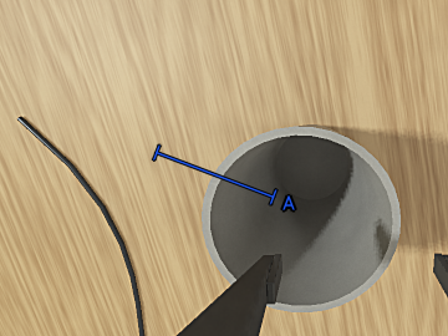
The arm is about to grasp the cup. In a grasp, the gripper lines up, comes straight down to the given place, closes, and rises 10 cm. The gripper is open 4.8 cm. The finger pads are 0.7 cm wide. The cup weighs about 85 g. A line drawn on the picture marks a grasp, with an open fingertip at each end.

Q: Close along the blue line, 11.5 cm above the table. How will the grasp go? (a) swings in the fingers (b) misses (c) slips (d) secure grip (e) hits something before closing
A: b
